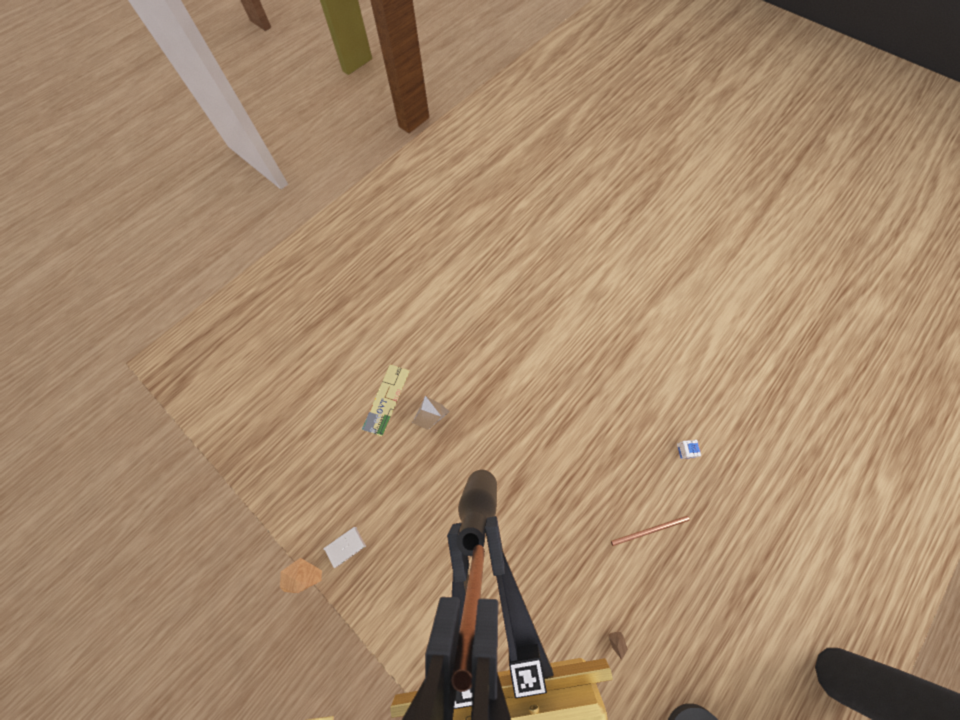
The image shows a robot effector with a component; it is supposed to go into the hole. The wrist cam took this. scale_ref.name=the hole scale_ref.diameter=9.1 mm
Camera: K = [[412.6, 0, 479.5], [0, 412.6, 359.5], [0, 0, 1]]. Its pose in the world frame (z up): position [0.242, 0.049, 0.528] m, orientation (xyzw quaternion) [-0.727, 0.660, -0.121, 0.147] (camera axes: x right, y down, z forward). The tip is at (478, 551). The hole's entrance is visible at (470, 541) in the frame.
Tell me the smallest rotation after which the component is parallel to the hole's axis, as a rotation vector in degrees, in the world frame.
[0, 0, 0]
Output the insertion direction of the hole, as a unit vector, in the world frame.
[0.29, 0.00, -0.96]
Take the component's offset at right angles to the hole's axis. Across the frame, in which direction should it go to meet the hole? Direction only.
left
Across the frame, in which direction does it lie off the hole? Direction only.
right
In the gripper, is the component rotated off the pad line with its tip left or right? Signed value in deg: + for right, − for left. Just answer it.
0
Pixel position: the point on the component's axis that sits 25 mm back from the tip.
(476, 571)
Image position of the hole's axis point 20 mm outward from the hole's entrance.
(467, 556)
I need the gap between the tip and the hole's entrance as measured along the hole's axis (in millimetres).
11.3
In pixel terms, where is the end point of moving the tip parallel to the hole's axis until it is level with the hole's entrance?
(480, 543)
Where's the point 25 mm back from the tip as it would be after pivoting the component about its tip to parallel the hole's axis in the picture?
(476, 571)
